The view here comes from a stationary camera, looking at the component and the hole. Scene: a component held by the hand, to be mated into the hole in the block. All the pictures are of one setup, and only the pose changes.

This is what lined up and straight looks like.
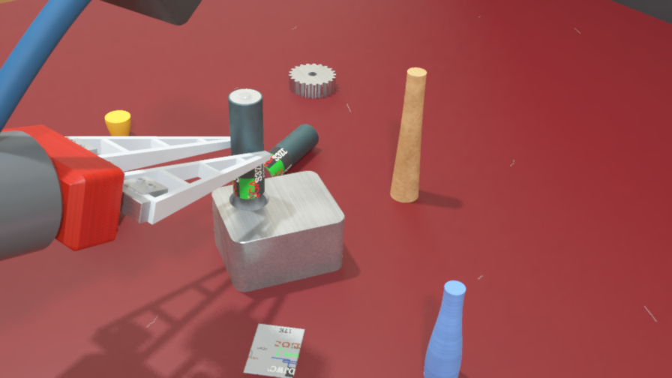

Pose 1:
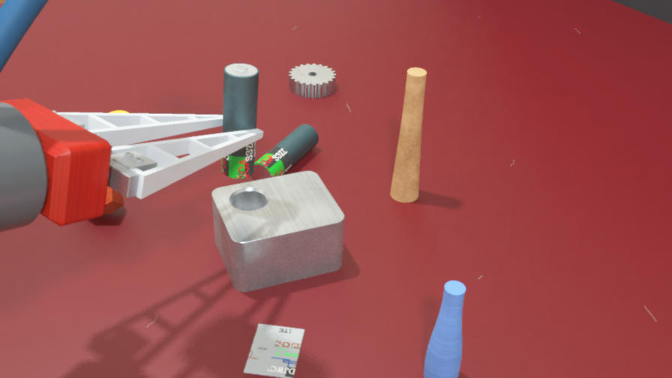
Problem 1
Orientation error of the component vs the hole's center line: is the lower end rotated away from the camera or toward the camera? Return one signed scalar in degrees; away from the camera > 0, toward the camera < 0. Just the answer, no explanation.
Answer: -3
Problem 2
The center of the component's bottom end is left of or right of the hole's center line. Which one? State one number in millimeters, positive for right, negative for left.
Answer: -6.6
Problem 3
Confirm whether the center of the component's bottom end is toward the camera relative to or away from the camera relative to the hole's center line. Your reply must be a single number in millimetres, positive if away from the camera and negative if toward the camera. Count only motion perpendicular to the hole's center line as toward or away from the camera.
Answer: -2.1
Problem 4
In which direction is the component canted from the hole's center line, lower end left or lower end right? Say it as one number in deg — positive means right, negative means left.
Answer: -4
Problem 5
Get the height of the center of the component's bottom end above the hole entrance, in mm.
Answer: 24.3 mm

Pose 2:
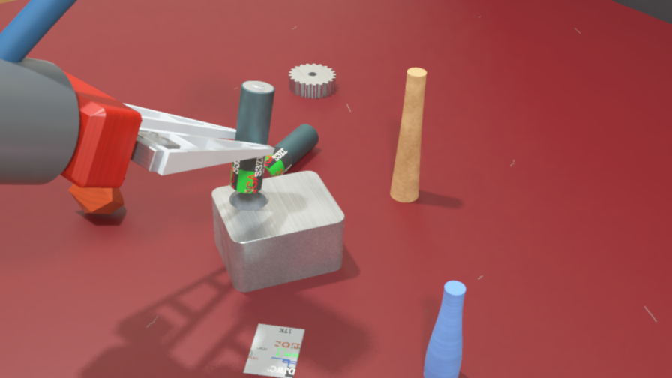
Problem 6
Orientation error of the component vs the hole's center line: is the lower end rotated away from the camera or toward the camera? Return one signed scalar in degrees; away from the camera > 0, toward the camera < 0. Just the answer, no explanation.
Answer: -7
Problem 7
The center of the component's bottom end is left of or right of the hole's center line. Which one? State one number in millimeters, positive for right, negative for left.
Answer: -1.9
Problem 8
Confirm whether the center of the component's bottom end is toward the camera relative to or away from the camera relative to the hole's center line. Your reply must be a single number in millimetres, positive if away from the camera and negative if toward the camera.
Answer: -0.1
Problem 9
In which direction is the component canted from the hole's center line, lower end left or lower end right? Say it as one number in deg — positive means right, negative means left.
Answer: -8
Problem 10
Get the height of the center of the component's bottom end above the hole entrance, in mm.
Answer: 10.6 mm
